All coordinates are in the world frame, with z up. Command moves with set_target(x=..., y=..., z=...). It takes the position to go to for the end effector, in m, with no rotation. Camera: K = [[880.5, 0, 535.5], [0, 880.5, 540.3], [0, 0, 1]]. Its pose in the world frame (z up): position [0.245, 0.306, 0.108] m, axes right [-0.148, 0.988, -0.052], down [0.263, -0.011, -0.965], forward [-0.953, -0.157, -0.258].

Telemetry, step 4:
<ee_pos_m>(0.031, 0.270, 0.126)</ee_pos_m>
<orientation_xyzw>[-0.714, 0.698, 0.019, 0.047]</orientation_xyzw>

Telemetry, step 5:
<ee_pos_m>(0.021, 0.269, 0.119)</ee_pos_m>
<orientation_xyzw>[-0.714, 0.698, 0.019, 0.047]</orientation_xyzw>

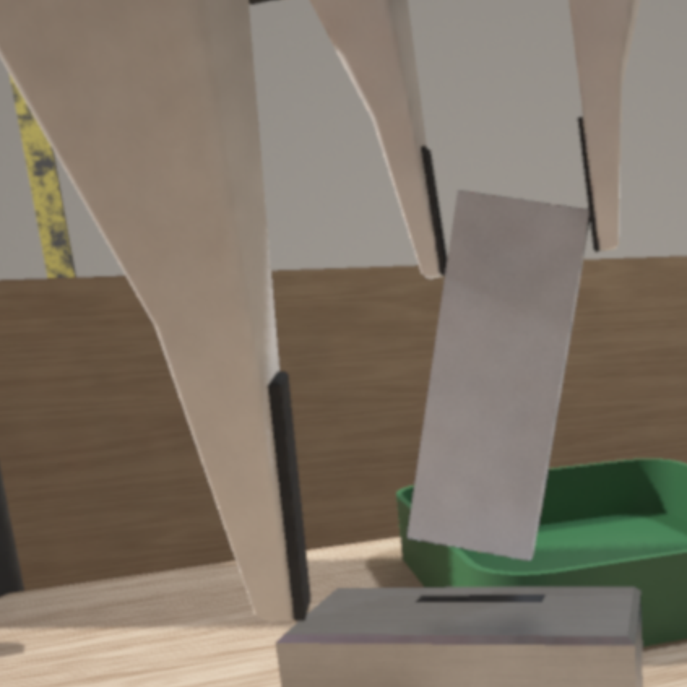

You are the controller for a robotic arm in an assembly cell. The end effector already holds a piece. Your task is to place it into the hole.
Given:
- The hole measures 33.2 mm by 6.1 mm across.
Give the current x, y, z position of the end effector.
(0.021, 0.269, 0.119)

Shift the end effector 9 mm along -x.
set_target(x=0.012, y=0.269, z=0.119)

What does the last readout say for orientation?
[-0.714, 0.698, 0.019, 0.047]
